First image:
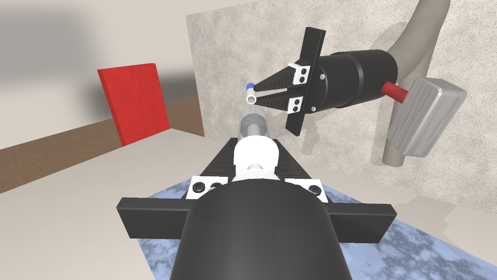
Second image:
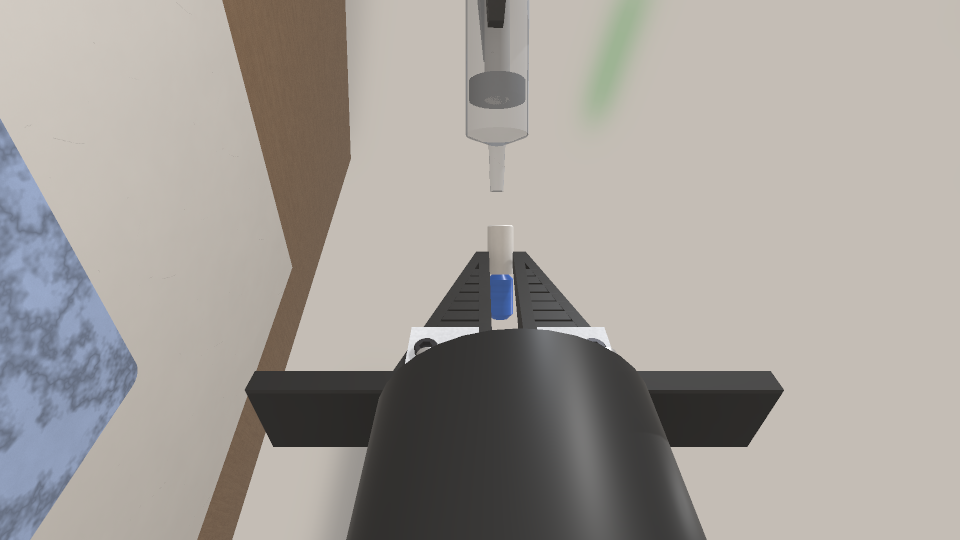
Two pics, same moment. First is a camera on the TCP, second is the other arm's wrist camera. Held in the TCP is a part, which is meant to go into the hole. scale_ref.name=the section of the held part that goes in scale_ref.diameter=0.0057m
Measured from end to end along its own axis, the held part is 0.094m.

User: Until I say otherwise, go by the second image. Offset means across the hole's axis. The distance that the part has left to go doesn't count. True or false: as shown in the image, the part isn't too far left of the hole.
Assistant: False
